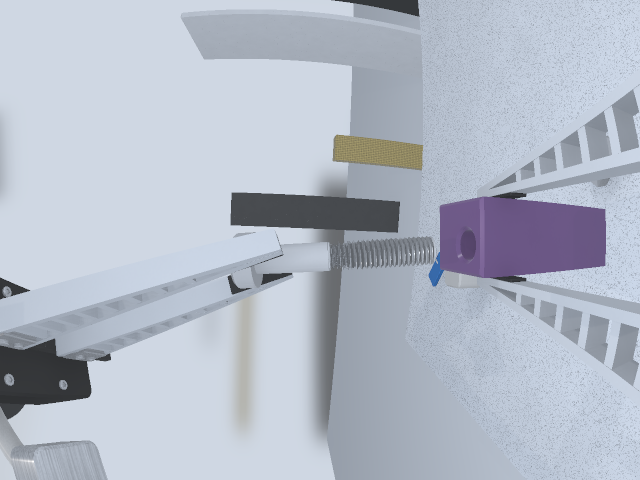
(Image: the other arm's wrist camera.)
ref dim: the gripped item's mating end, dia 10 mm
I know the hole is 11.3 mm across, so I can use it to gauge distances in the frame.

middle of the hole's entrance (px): (465, 245)
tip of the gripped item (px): (432, 250)
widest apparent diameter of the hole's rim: 31 px
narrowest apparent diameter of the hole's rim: 16 px
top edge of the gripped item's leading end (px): (431, 236)
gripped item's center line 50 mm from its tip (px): (286, 258)
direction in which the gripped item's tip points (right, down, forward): [1.00, -0.06, -0.05]
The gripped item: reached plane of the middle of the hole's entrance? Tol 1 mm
no
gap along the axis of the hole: 0.0154 m
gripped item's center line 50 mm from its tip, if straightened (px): (284, 251)
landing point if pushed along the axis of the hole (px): (468, 249)
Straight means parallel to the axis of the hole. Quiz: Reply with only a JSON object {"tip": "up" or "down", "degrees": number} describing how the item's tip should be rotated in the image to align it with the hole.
{"tip": "down", "degrees": 3}
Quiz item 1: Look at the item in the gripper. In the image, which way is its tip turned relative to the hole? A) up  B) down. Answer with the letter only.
A
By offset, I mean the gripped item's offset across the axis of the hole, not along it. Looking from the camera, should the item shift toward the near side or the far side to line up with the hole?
Far side
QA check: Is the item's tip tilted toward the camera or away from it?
The tip is tilted 9° toward the camera.
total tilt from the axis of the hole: 9°
